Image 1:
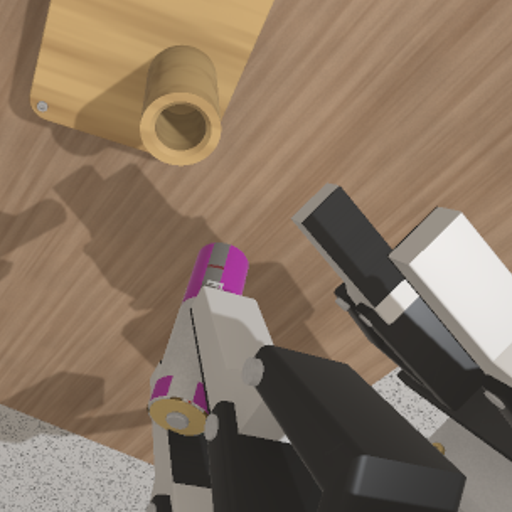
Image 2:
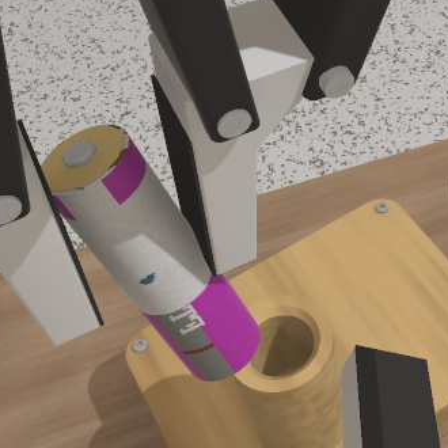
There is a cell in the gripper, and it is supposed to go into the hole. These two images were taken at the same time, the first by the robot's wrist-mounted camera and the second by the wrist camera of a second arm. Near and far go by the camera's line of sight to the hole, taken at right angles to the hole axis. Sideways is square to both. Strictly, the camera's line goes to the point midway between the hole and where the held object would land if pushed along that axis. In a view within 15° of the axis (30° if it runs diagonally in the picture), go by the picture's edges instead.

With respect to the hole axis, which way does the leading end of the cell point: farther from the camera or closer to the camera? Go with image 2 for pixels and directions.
closer
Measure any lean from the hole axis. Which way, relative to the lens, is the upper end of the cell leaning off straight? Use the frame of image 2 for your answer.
Away from the lens
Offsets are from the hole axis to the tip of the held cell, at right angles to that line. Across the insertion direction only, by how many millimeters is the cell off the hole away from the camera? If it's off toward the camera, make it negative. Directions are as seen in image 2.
-20 mm
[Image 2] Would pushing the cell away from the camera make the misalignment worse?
No
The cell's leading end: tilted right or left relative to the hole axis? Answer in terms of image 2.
right
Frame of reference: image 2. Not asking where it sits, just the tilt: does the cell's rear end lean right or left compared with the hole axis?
left
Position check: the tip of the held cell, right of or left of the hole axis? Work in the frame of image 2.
left
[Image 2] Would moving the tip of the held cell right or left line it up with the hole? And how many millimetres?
right, 11 mm
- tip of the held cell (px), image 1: [223, 261]
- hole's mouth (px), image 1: [180, 130]
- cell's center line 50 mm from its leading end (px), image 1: [178, 417]
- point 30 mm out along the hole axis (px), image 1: [179, 182]
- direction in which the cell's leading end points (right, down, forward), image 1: [0.25, -0.64, 0.73]
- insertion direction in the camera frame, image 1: [0.02, -0.60, 0.80]
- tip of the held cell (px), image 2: [224, 347]
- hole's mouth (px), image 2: [279, 341]
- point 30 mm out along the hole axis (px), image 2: [256, 269]
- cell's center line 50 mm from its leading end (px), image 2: [81, 156]
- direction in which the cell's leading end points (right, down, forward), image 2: [0.28, 0.72, 0.64]
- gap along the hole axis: 39 mm
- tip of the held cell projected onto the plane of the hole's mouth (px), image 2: [261, 438]
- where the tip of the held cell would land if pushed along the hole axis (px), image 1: [217, 184]
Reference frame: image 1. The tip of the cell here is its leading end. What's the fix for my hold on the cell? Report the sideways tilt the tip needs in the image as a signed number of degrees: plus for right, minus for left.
-14°
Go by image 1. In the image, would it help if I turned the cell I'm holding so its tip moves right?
No
